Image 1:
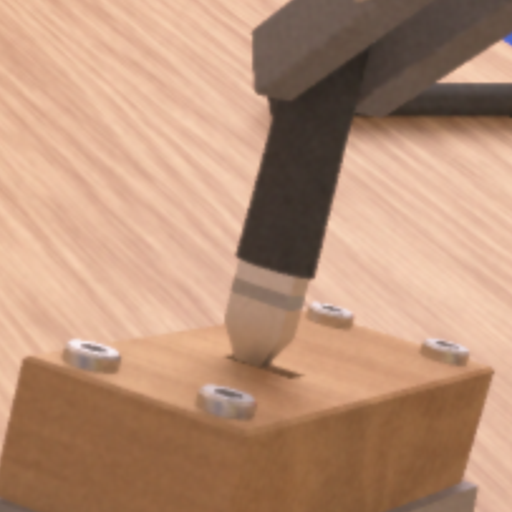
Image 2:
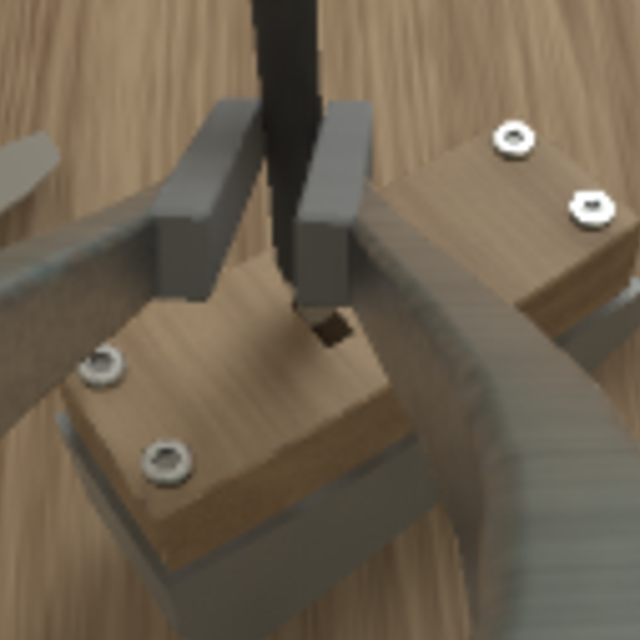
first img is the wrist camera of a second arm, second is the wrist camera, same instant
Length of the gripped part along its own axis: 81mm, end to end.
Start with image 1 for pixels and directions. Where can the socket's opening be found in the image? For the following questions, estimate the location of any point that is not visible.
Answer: x=263, y=366
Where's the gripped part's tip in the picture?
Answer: x=250, y=362
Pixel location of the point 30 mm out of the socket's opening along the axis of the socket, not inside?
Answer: x=327, y=118
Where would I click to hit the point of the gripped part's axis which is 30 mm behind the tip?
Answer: x=313, y=114
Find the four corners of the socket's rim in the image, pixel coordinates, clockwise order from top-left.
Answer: x=221, y=356, x=237, y=353, x=305, y=375, x=290, y=379
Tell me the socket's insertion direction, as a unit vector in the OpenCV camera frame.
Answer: [-0.21, 0.93, 0.30]
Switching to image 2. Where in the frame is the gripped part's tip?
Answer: x=308, y=315
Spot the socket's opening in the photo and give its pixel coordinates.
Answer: x=322, y=317
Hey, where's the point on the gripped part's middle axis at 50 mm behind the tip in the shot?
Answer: x=286, y=42
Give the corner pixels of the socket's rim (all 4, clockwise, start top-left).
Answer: x=288, y=302, x=316, y=287, x=356, y=332, x=327, y=349
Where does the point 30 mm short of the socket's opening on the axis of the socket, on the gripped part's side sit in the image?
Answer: x=312, y=171
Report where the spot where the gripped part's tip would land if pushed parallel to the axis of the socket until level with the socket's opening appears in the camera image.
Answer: x=309, y=315
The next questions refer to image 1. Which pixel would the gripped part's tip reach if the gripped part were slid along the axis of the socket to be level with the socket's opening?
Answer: x=250, y=364
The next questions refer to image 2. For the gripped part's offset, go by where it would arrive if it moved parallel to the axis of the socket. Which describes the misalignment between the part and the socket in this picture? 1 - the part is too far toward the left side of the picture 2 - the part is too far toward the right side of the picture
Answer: 1
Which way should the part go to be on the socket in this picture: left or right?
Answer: right
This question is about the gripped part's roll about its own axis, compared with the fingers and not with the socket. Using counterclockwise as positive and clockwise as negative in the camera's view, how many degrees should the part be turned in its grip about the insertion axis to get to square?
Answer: -28.9°
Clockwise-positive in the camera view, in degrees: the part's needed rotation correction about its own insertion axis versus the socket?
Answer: -8.5°
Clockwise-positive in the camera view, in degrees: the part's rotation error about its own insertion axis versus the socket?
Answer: 8.5°
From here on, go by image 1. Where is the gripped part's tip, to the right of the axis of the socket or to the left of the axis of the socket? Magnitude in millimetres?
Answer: Left, 1.6 mm
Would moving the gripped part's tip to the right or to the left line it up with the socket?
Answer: Right
